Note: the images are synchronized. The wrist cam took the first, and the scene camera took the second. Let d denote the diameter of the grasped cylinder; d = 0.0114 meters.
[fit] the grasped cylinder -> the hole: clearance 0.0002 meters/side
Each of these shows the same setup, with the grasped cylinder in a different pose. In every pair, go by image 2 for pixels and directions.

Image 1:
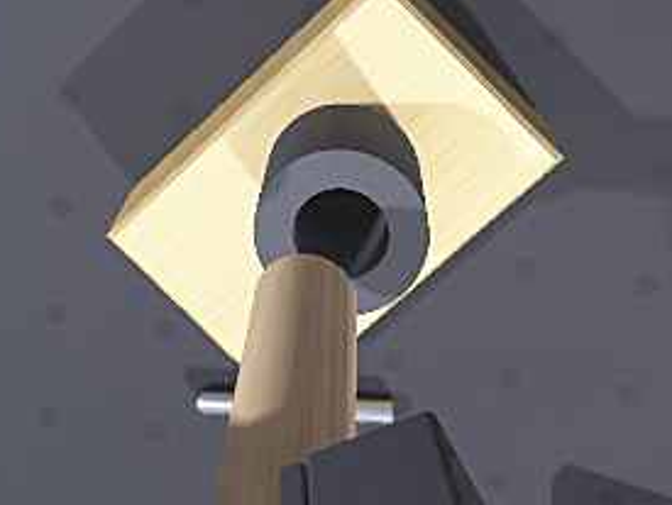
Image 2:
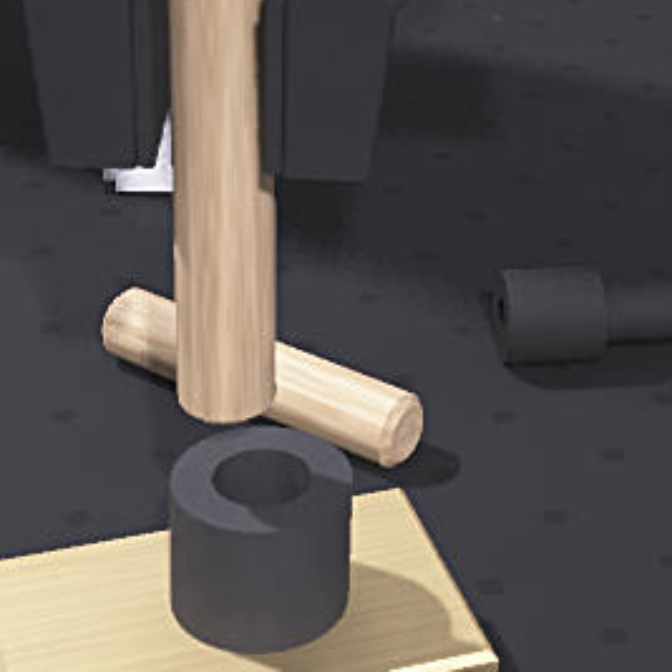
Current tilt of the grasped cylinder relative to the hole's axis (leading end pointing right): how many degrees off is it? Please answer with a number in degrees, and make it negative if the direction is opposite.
1
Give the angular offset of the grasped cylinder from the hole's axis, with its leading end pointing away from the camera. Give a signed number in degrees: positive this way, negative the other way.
3

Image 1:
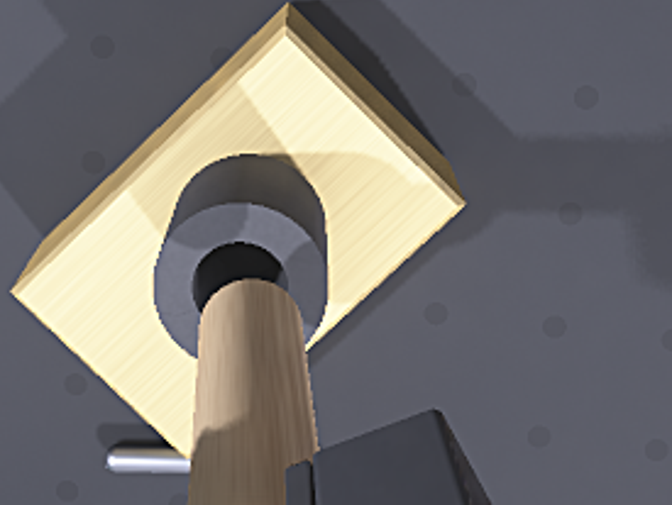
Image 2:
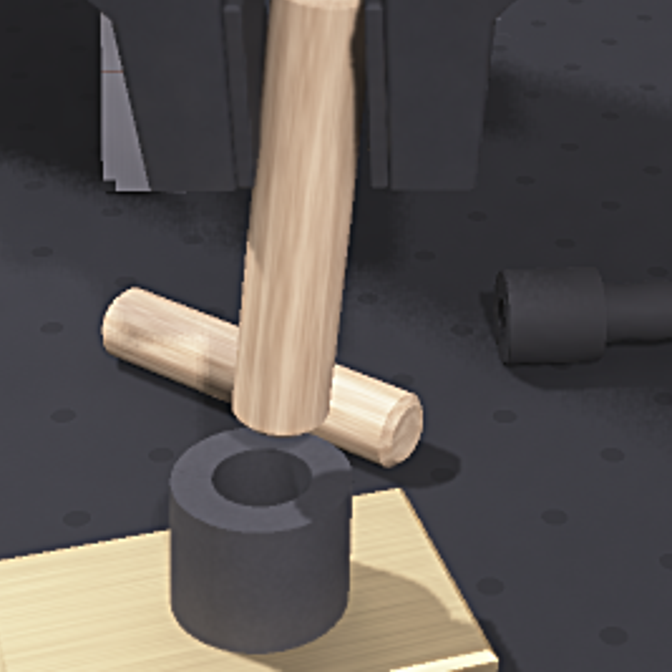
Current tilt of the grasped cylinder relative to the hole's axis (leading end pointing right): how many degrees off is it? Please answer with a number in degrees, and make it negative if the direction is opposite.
-4
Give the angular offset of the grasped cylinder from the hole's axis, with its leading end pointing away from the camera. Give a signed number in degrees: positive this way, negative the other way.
3

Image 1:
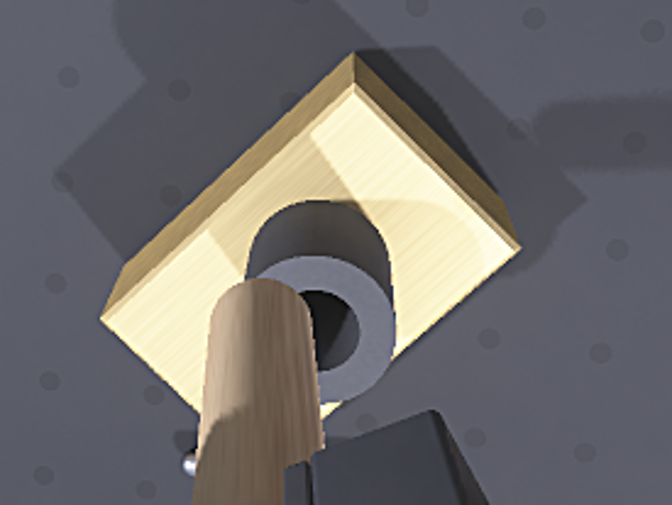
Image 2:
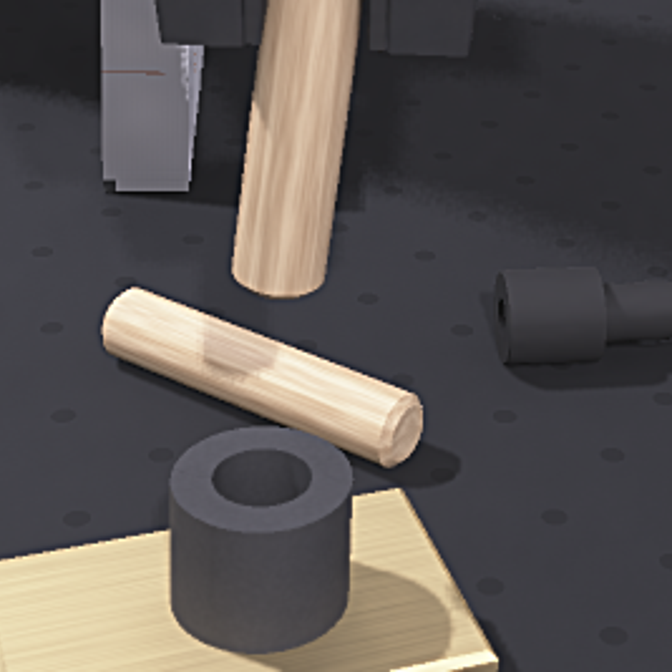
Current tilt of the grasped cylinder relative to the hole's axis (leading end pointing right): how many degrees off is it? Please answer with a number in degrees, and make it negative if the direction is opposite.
-6
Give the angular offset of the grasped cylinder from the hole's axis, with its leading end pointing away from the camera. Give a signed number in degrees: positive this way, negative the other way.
1
